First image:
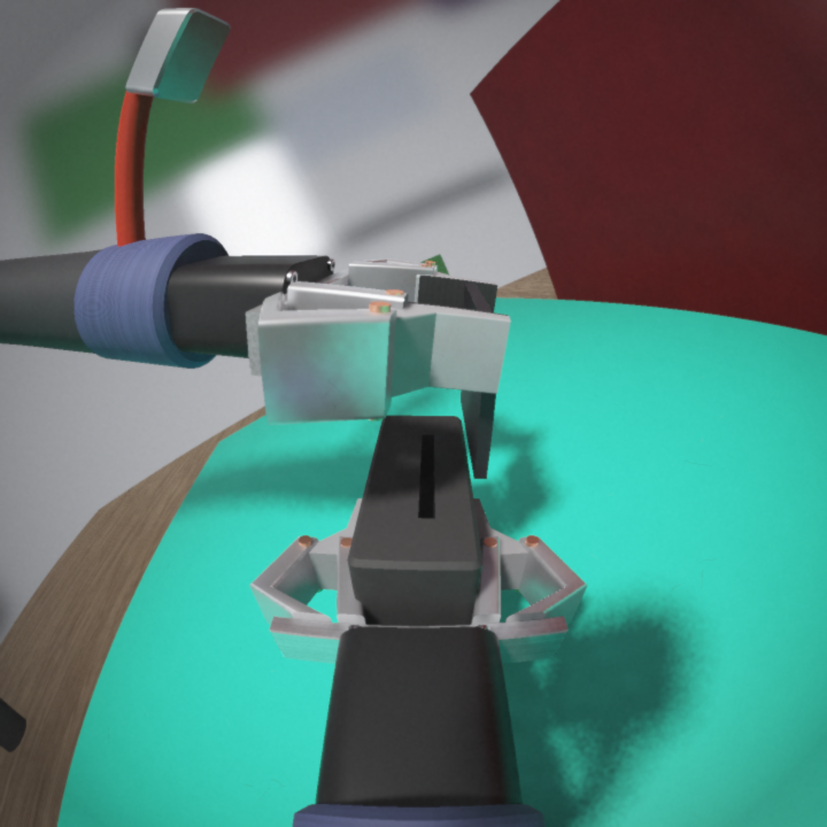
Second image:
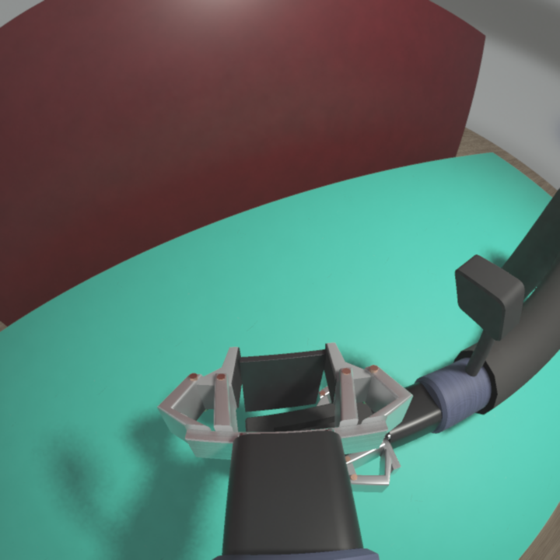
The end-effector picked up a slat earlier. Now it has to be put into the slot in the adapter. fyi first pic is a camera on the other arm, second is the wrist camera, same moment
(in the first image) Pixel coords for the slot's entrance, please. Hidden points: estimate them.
(427, 469)
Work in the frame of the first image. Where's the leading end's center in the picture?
(471, 435)
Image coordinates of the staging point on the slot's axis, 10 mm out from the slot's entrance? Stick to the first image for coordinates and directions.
(427, 445)
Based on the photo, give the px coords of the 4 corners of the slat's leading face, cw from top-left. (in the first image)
(460, 401), (470, 401), (486, 479), (473, 479)
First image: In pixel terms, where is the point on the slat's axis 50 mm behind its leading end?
(479, 310)
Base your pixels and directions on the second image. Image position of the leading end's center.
(280, 406)
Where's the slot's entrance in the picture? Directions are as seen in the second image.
(311, 424)
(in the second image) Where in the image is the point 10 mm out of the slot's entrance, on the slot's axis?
(310, 417)
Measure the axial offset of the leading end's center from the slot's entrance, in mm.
4.2 mm
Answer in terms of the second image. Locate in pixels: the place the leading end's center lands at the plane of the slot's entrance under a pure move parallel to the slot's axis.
(281, 409)
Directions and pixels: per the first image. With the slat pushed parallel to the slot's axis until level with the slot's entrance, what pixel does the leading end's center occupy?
(471, 444)
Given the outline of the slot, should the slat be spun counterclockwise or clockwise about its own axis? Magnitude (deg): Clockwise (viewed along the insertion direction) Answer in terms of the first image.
clockwise, 1°
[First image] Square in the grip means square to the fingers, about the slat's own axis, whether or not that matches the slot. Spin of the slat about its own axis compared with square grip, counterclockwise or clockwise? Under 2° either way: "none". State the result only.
counterclockwise
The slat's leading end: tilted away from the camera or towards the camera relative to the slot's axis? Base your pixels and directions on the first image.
away
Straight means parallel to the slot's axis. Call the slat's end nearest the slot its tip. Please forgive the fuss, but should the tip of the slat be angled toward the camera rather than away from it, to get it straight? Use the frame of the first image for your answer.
Yes
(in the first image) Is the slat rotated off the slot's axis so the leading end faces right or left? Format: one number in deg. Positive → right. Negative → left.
0
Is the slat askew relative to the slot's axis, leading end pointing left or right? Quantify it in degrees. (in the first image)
0°
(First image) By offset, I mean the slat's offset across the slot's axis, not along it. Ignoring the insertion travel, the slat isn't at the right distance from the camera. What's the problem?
It's too far from the camera.
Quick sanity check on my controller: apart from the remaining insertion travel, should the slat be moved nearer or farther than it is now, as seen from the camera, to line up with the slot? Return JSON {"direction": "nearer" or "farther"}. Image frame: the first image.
{"direction": "nearer"}
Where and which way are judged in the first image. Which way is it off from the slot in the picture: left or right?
Right
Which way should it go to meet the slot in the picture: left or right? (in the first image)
Left
